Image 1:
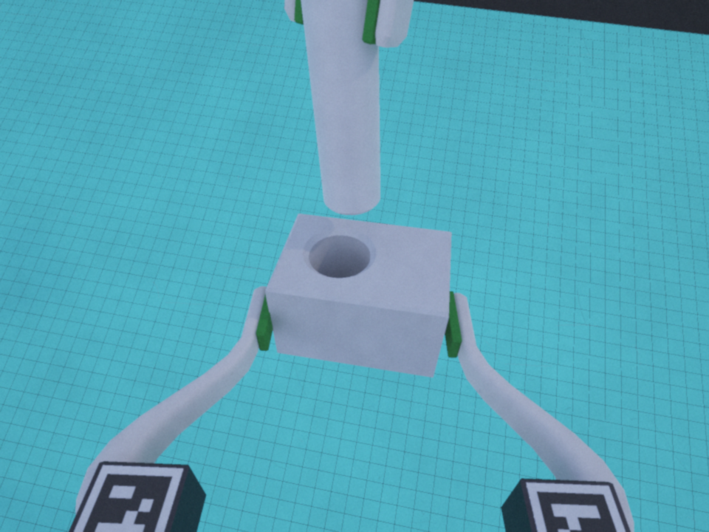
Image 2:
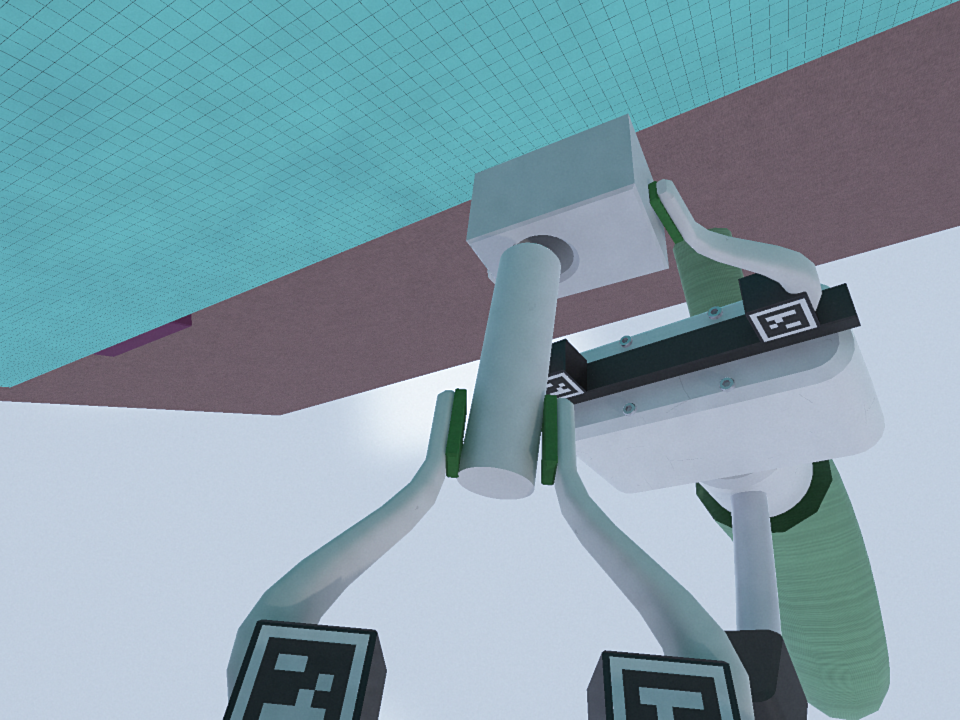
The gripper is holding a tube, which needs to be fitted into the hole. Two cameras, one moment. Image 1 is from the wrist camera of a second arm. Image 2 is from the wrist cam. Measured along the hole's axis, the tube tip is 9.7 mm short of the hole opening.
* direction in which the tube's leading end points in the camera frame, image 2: [0.16, -0.82, 0.55]
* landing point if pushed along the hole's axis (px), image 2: (531, 234)

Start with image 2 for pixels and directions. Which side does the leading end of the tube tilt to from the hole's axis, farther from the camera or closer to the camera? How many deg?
0.6° farther
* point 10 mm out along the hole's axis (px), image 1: (339, 222)
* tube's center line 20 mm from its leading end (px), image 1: (347, 129)
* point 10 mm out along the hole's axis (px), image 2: (541, 290)
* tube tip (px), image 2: (530, 262)
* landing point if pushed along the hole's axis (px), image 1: (352, 228)
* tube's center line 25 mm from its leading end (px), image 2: (517, 344)
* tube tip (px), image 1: (352, 200)
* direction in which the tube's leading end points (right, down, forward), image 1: [0.05, 0.74, 0.67]
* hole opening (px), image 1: (339, 251)
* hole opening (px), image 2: (542, 261)

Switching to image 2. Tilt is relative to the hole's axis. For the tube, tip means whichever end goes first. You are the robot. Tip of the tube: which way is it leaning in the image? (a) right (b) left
a

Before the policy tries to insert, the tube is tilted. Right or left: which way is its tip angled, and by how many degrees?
Right, 4.6 degrees

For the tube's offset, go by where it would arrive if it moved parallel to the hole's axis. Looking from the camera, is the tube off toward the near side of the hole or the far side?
Near side

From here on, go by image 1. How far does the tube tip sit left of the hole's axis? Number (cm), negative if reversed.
-0.34
